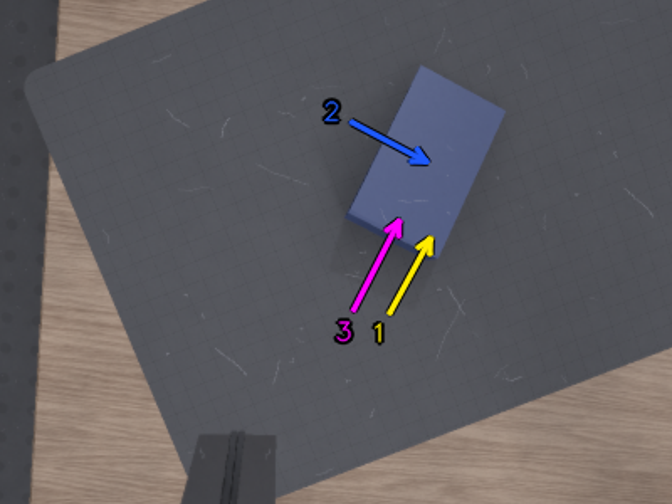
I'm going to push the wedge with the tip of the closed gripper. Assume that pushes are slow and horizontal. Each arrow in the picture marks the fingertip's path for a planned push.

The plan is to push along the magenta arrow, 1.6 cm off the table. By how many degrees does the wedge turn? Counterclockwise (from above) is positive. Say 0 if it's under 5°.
0
